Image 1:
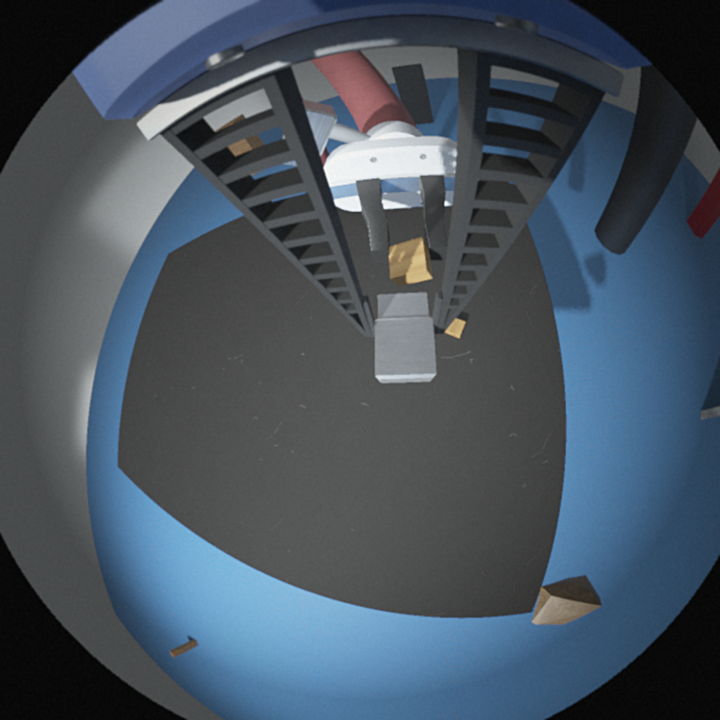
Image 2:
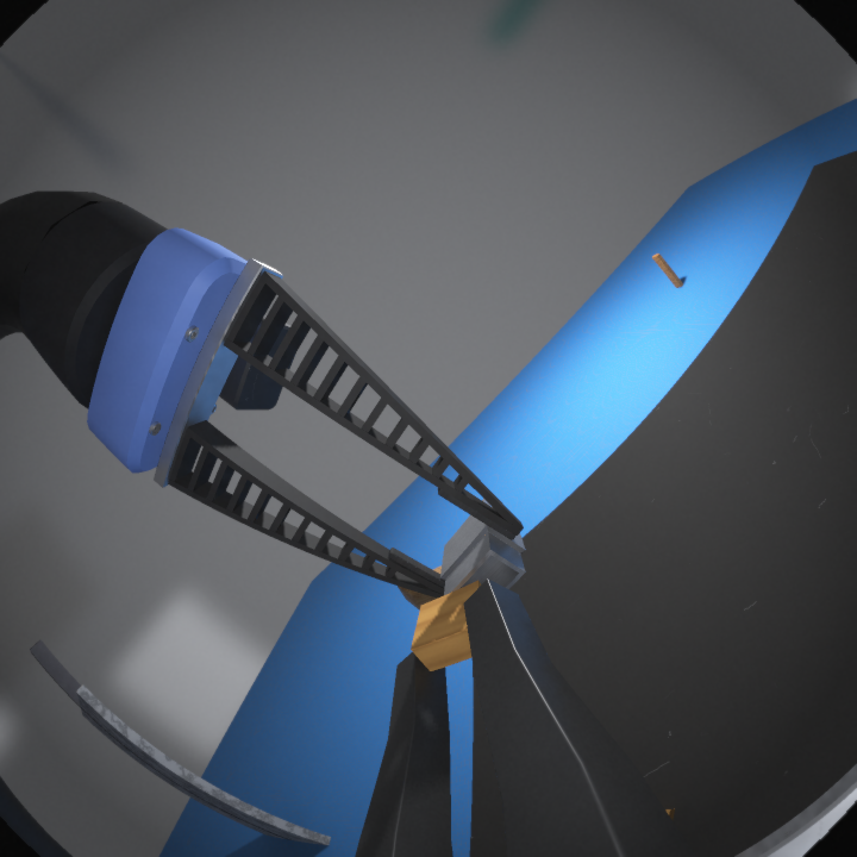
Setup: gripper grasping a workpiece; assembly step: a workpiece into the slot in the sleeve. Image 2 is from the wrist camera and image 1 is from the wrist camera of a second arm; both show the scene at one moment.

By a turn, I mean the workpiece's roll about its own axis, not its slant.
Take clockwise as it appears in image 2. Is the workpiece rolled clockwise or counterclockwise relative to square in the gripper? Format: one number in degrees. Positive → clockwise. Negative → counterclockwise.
23
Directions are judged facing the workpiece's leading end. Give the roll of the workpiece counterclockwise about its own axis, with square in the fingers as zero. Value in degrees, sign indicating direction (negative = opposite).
23
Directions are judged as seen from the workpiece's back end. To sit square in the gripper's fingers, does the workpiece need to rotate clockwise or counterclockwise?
counterclockwise
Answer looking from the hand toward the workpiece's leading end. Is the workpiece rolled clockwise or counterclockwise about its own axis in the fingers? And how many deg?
23 degrees clockwise
